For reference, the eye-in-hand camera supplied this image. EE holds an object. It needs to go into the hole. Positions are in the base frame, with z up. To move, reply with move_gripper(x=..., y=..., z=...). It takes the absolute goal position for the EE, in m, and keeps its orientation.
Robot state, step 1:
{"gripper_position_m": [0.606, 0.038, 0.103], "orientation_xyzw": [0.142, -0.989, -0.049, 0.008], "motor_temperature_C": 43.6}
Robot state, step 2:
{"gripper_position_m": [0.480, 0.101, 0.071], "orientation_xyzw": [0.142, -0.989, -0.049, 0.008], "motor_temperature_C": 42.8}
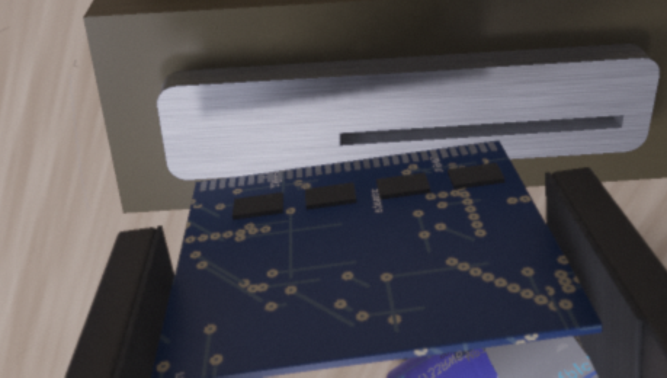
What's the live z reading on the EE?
0.071 m
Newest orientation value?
[0.142, -0.989, -0.049, 0.008]
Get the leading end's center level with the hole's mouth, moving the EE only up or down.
move_gripper(x=0.480, y=0.101, z=0.057)
